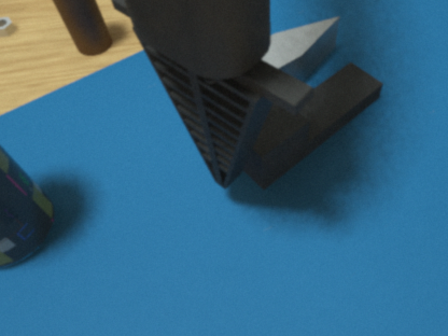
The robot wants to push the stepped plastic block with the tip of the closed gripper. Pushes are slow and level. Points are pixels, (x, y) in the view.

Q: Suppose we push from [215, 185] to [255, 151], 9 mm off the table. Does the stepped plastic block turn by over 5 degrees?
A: No.
